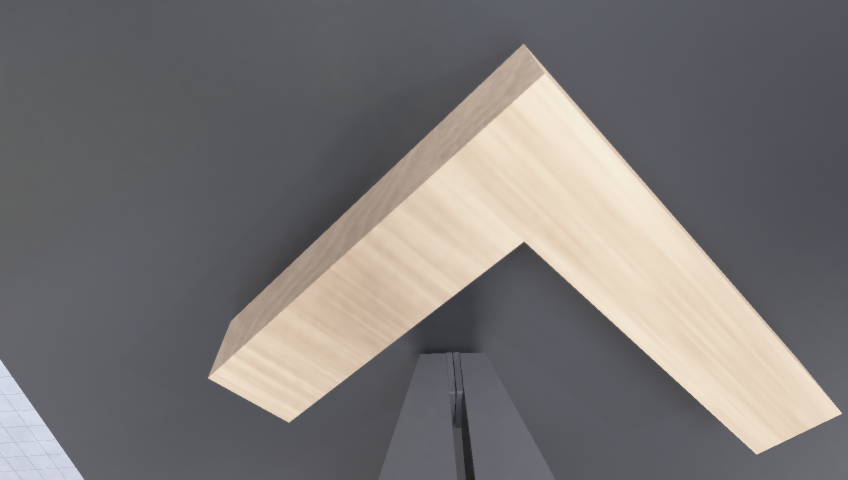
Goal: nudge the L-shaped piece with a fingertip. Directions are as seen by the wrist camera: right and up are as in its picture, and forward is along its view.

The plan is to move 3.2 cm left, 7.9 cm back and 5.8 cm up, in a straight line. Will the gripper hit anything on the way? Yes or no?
Yes
